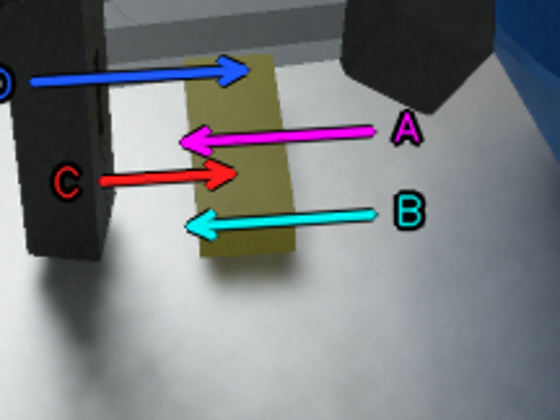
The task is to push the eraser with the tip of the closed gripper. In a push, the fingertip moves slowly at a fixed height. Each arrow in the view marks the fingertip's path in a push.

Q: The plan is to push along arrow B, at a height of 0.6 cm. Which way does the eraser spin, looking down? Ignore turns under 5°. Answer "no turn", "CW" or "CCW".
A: CW
